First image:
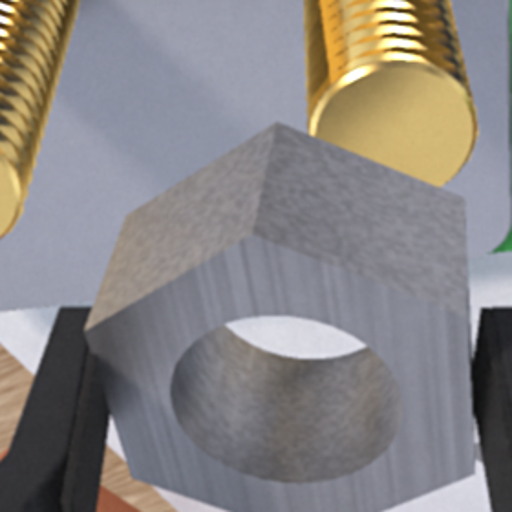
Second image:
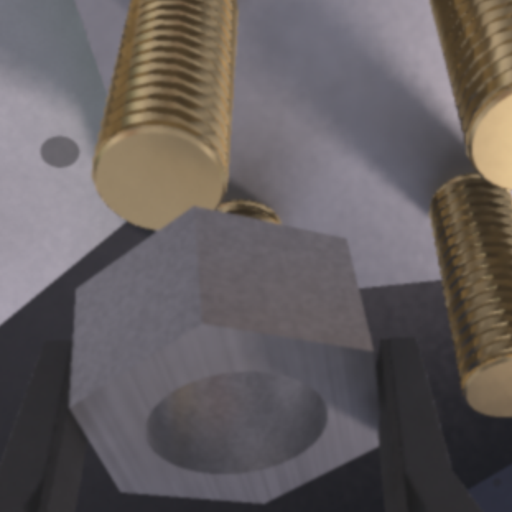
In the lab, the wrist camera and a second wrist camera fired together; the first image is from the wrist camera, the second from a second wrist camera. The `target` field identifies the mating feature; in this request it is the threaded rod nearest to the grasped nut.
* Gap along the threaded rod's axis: 30.4 mm
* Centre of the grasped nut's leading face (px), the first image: [303, 282]
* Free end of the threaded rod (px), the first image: [393, 137]
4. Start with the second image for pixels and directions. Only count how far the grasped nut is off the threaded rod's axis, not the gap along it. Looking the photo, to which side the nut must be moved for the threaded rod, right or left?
Left
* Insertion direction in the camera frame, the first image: [0.00, -0.65, 0.76]
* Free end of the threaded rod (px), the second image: [159, 184]
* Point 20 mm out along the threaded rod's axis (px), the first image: [405, 226]
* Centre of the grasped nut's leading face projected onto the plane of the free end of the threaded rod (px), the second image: [233, 182]
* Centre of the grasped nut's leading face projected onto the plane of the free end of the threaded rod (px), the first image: [300, 139]
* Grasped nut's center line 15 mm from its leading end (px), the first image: [290, 369]
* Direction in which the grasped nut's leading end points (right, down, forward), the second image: [-0.14, -0.74, 0.65]
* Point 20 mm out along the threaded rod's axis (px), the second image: [148, 265]
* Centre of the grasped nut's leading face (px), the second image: [226, 312]
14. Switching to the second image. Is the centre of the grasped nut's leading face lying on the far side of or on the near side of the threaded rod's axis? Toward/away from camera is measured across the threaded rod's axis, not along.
Near side
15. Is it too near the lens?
Yes
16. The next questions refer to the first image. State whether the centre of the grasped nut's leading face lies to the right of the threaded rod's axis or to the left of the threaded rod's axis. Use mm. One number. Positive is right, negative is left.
-12.8
